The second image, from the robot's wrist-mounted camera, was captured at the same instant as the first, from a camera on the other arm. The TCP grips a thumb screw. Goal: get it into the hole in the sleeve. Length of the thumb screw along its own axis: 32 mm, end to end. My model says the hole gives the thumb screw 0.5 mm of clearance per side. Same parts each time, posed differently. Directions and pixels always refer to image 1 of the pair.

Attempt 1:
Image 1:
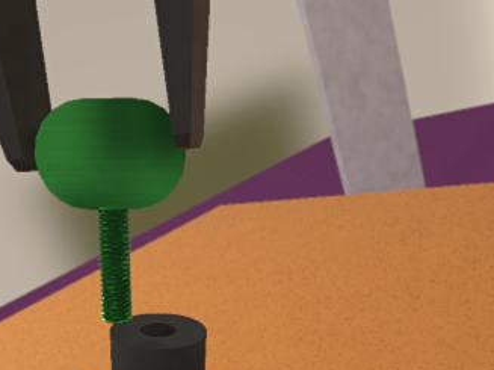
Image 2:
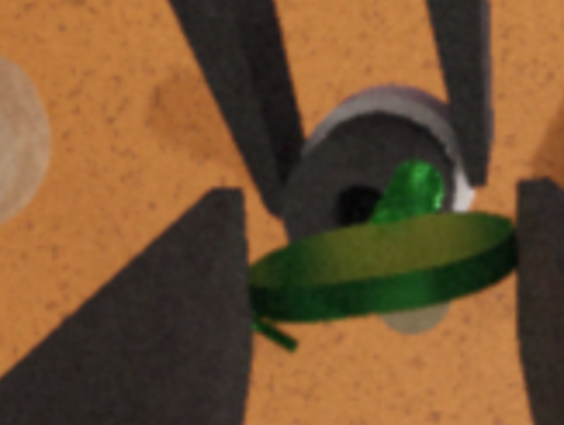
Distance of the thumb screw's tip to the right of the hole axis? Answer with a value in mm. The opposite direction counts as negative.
-6.6
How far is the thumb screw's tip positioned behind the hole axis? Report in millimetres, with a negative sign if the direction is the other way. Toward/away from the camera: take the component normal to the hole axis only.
-2.4
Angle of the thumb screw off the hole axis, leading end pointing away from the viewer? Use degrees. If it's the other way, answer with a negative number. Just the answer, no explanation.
-2
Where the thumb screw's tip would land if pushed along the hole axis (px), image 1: (117, 336)

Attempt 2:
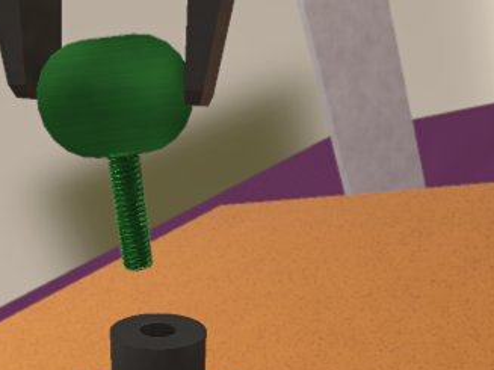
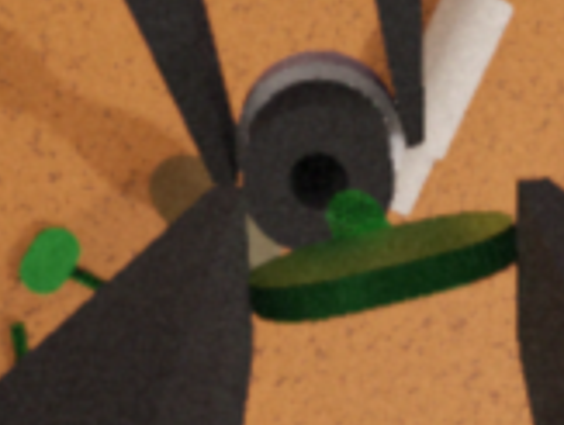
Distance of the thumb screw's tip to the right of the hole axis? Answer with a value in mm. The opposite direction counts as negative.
-3.2
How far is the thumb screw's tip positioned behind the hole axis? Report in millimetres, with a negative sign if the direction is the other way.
1.0
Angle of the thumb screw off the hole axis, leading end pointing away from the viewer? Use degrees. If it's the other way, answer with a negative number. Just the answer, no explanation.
7
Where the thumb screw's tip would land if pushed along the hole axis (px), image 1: (138, 327)

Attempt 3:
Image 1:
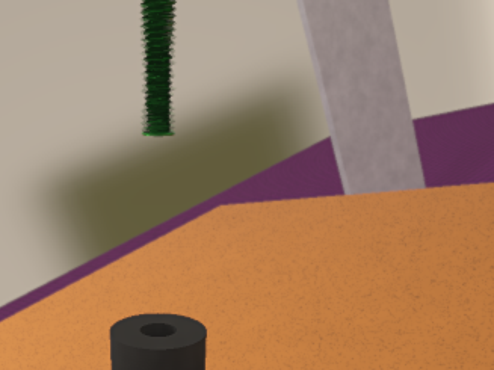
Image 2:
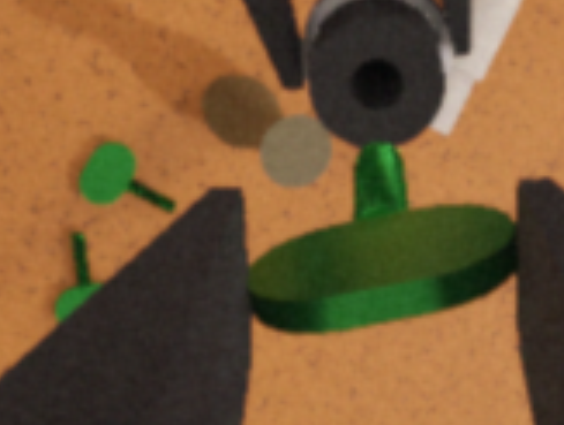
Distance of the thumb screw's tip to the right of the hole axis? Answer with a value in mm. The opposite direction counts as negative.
0.0
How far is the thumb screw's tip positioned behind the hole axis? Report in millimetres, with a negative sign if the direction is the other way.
0.0
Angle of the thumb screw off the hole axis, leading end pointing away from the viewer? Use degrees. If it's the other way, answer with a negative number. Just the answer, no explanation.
0
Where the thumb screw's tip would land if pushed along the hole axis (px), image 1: (158, 329)

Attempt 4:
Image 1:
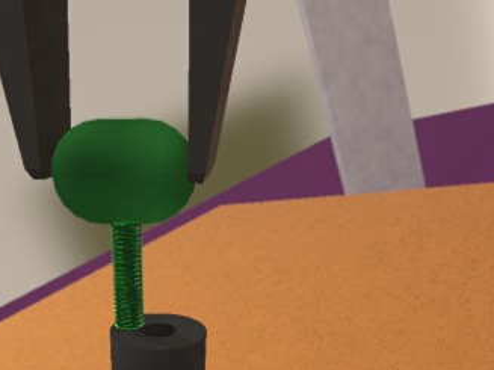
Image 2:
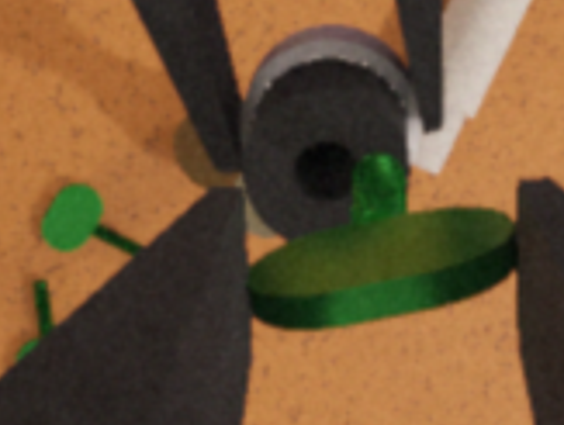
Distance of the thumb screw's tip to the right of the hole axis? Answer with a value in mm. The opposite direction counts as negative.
-4.7
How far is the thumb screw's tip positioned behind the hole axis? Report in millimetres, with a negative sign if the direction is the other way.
1.6
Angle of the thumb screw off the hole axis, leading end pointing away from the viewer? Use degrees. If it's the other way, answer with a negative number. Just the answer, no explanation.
2
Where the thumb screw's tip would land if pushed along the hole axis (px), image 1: (129, 326)
